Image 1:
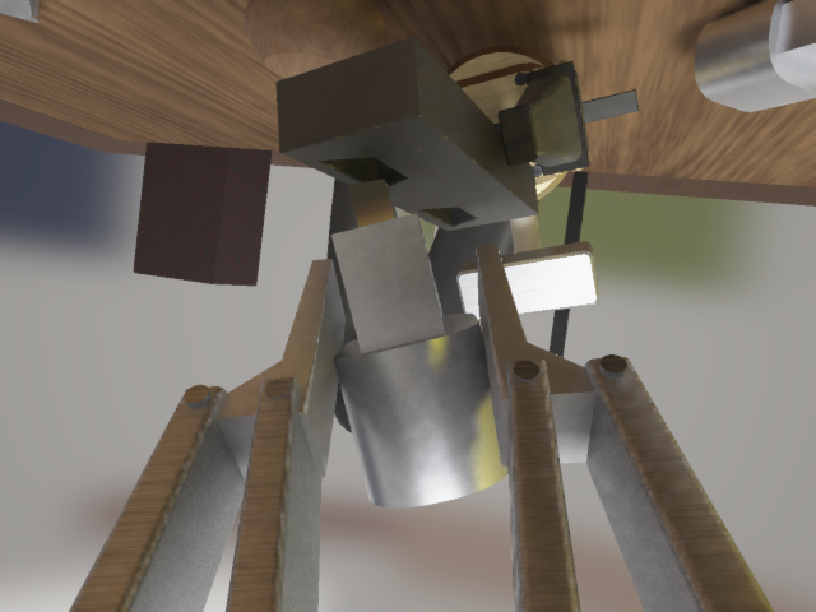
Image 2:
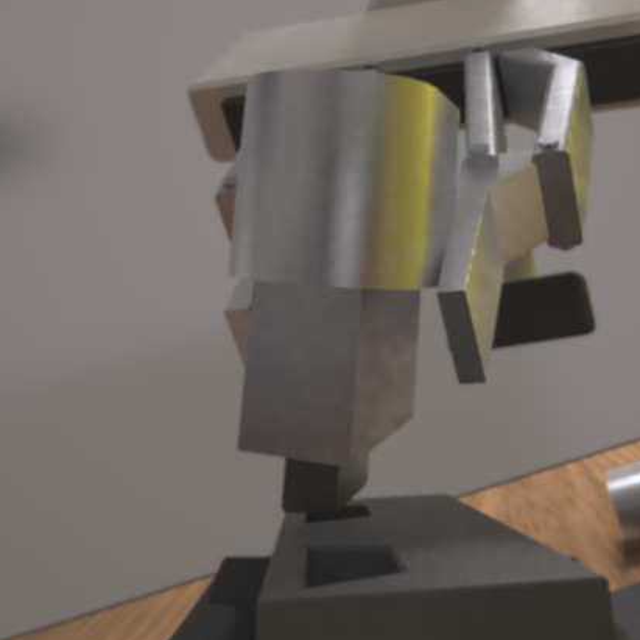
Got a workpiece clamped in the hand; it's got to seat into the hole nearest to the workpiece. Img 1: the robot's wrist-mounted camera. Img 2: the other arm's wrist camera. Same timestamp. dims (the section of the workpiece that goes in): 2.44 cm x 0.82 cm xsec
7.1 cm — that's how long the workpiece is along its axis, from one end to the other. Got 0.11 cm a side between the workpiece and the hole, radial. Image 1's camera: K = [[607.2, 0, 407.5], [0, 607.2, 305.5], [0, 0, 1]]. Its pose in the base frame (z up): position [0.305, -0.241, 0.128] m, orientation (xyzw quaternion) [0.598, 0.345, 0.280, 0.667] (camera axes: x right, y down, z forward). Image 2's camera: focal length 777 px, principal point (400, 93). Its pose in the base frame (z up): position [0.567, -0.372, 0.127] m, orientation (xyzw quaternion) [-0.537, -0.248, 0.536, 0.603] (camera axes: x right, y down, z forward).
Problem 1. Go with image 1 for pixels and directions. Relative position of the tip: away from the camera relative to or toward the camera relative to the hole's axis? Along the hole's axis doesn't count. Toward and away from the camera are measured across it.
Away
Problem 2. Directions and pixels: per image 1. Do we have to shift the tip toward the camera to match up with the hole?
Yes
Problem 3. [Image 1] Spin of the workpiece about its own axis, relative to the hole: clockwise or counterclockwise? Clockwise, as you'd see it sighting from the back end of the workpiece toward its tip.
Clockwise
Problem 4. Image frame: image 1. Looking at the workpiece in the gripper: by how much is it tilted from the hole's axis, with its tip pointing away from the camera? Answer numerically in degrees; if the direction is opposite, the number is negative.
-9
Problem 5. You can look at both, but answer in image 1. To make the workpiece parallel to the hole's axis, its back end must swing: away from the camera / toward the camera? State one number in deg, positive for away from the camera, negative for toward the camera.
-9
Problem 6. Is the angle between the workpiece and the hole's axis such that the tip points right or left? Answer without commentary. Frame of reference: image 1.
Left
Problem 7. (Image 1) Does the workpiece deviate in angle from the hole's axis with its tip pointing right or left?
Left
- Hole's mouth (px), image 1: (371, 172)
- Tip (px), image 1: (371, 187)
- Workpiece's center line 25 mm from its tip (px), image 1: (395, 286)
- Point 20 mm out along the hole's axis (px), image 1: (376, 254)
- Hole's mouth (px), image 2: (337, 511)
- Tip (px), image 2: (330, 495)
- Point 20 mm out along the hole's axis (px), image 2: (335, 390)
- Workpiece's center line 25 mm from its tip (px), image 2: (341, 347)
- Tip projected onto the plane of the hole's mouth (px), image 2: (330, 513)
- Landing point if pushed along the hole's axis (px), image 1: (370, 175)
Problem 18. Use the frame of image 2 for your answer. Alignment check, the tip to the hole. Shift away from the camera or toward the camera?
Away
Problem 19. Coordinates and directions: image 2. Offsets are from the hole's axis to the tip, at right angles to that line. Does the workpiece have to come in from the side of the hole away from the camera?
No
